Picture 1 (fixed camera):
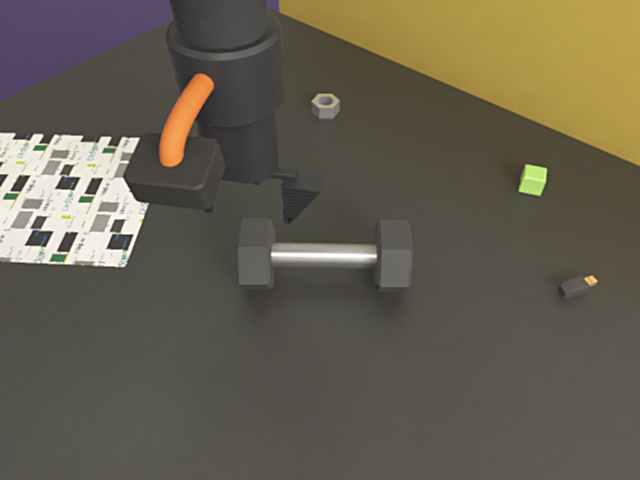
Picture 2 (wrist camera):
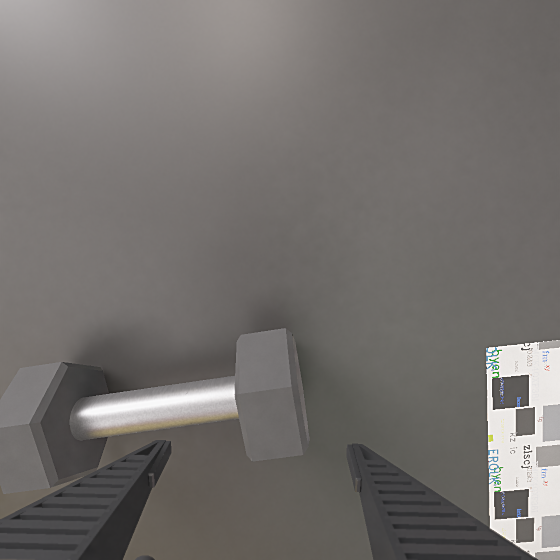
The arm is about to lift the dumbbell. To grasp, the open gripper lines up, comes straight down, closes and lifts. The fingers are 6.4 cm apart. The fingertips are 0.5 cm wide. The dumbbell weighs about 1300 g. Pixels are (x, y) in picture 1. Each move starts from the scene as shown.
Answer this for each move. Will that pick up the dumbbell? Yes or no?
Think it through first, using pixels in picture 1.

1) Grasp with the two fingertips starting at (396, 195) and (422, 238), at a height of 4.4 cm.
Way in: clear.
Between the pads: nothing. They close 0.7 cm to the side of it.
Answer: No

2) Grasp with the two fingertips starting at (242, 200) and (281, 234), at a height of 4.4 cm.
Way in: clear.
The fingers overlap it by 1.0 cm from their tips.
They only catch its edge, so the first finger pushes it aside.
Answer: No
